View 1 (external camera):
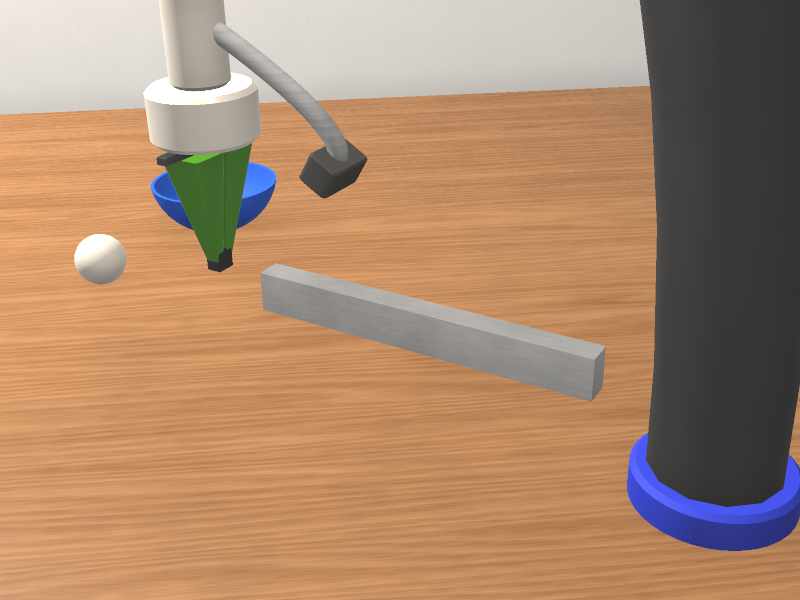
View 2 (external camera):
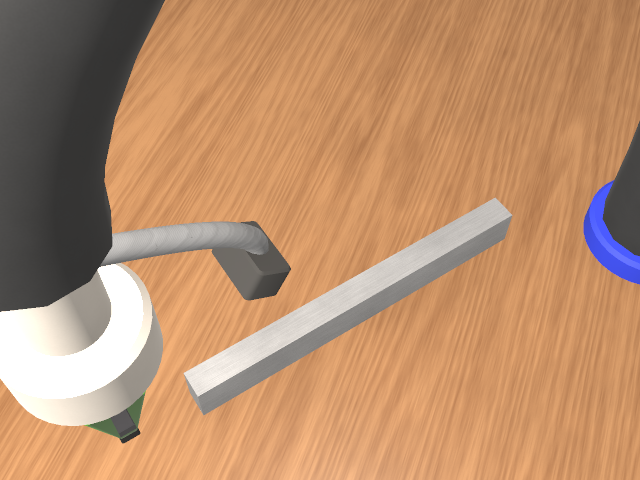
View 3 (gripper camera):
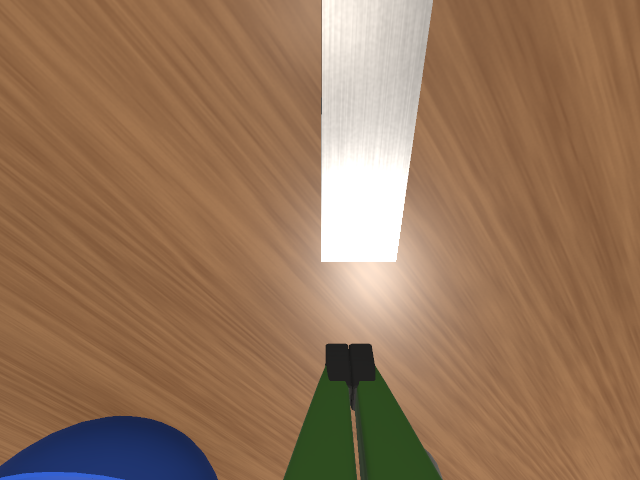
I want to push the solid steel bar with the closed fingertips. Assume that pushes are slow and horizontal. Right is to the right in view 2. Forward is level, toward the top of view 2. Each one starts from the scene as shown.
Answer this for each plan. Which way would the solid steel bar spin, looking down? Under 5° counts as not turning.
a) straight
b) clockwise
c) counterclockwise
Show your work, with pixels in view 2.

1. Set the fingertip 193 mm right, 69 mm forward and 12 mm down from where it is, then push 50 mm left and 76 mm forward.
Center of mass: (357, 300)
Path: (425, 339) to (349, 247)
Looking along the push, its line passes 23 mm right of the center of mass.
Pushing on the right turns it counterclockwise.
Answer: c

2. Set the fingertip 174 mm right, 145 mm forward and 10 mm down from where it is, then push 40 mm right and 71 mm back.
Center of mass: (357, 300)
Path: (392, 246) to (455, 332)
Looking along the push, its line passes 47 mm left of the center of mass.
Pushing on the left turns it clockwise.
Answer: b

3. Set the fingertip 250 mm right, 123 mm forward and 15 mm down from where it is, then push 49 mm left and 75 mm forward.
Center of mass: (357, 300)
Path: (498, 275) to (423, 193)
Looking along the push, its line passes 101 mm right of the center of mass.
Pushing on the right turns it counterclockwise.
Answer: c
